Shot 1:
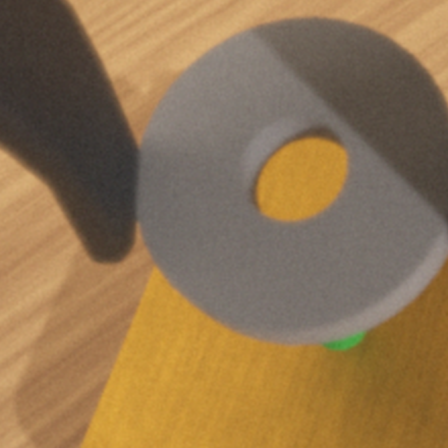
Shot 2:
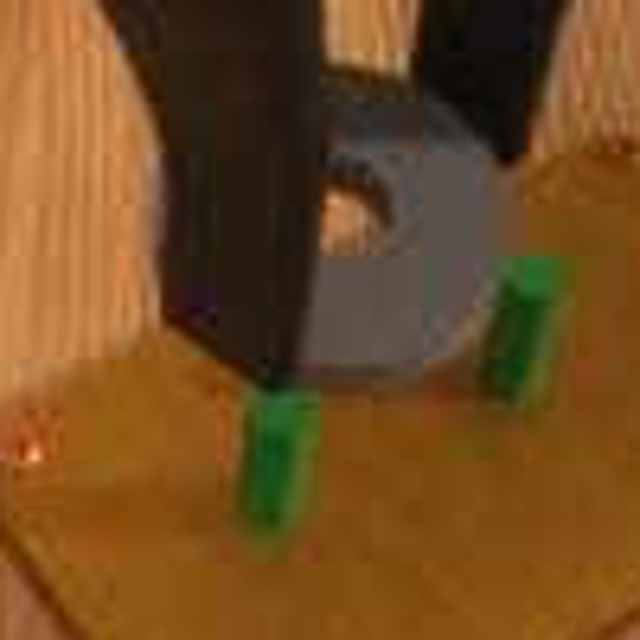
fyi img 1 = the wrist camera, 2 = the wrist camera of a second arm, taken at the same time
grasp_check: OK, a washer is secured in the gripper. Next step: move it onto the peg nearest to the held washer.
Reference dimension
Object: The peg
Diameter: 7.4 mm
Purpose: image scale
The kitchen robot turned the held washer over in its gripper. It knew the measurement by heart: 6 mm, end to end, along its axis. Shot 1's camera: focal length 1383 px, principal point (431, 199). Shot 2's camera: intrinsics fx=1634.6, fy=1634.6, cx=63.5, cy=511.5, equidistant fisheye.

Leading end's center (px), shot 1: (308, 188)
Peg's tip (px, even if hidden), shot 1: (328, 268)
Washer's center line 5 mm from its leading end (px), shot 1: (295, 171)
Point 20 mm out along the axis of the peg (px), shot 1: (315, 197)
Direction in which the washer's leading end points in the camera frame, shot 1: [0.16, 0.31, 0.94]
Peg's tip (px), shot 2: (281, 405)
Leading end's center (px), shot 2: (325, 239)
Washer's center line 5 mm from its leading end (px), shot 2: (330, 209)
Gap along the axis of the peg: 26.9 mm
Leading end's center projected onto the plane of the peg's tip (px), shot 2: (297, 417)
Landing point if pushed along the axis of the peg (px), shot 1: (327, 285)

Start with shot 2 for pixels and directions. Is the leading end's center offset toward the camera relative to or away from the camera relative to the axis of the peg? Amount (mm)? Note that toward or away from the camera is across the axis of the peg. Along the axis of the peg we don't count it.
1.2 mm toward

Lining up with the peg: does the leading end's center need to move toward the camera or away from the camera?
Away

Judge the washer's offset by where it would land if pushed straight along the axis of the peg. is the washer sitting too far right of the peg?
yes

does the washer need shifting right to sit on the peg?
no

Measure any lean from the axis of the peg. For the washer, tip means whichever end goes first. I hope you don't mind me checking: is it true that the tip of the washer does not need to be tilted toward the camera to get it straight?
No
